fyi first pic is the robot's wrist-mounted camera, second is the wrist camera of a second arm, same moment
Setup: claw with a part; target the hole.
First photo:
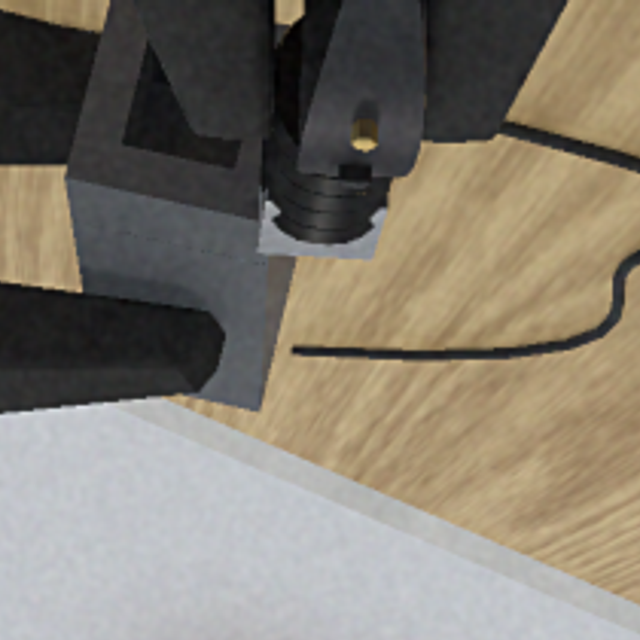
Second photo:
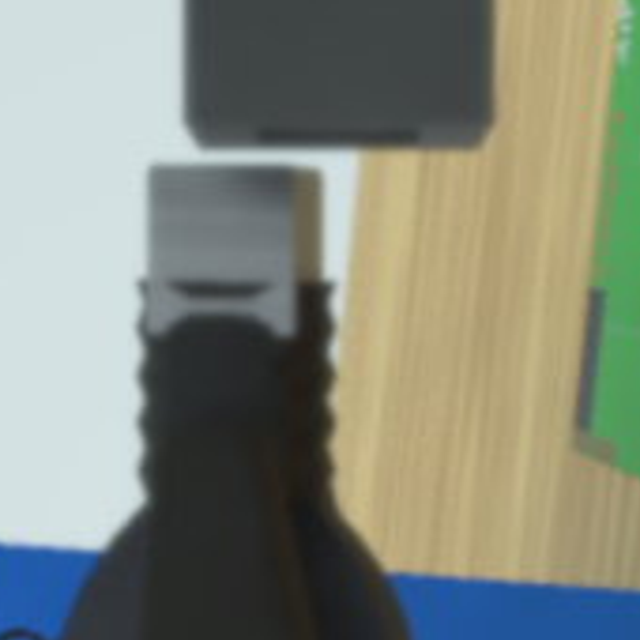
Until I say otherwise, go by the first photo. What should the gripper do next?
Tilt the part's rear end 2.9 degrees to the left, pivoting on its tip. Roll it 10.9 degrees clockwise, as seen from its rear end. Move the part 9.5 mm to the left and 7.9 mm away from the viewer. Then slide it straight in.
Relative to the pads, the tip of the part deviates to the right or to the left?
Left
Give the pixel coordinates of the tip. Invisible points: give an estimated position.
[316, 204]
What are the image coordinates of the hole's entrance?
[191, 103]
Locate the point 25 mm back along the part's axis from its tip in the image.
[353, 37]
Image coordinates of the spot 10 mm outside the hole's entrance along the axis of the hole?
[189, 35]
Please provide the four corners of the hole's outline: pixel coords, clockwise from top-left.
[148, 38], [261, 63], [234, 170], [121, 144]
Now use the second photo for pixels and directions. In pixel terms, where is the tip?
[237, 166]
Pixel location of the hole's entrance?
[338, 138]
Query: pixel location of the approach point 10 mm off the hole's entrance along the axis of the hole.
[338, 326]
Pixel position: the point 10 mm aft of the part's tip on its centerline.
[236, 340]
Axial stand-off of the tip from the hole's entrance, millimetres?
0.6 mm
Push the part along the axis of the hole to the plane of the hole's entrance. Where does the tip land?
[237, 155]
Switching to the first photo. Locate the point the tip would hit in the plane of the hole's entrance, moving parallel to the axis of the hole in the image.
[315, 208]
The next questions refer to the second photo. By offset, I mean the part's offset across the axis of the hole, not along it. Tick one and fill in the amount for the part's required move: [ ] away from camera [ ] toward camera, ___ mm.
Toward camera, 11.0 mm
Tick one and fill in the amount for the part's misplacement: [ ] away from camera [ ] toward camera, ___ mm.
Away from camera, 11.0 mm
